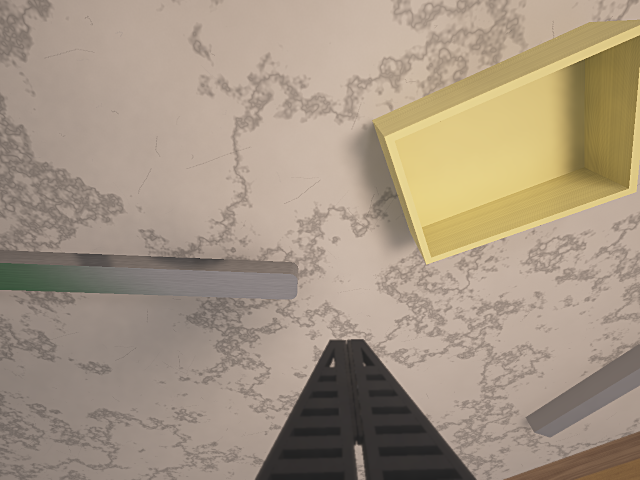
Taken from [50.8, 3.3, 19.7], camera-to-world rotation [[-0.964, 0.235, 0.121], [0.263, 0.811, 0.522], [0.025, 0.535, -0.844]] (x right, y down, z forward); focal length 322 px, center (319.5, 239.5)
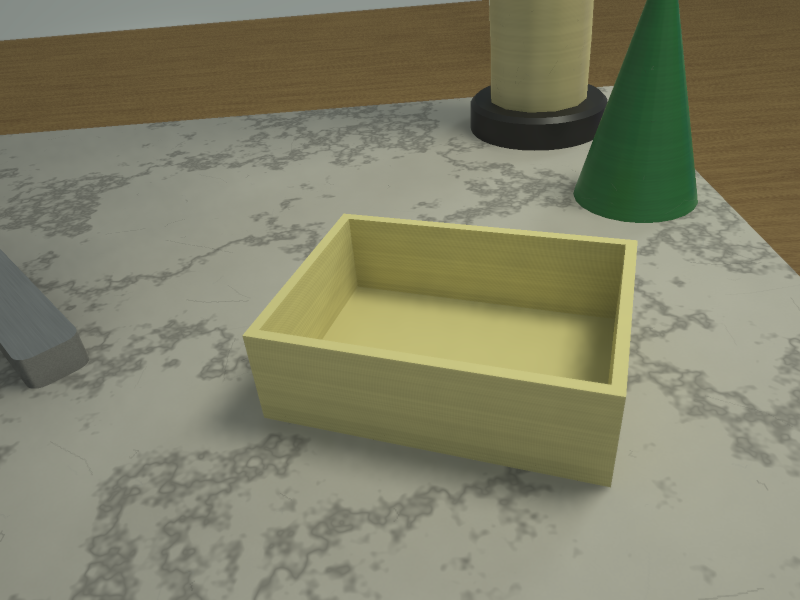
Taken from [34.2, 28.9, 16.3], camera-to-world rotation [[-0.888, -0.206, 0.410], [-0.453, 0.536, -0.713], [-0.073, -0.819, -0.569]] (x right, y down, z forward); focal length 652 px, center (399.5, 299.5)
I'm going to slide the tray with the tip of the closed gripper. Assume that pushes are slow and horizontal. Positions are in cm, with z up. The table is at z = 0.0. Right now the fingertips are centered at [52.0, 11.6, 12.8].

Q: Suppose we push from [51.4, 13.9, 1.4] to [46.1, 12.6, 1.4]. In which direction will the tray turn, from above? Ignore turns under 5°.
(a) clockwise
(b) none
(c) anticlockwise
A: b
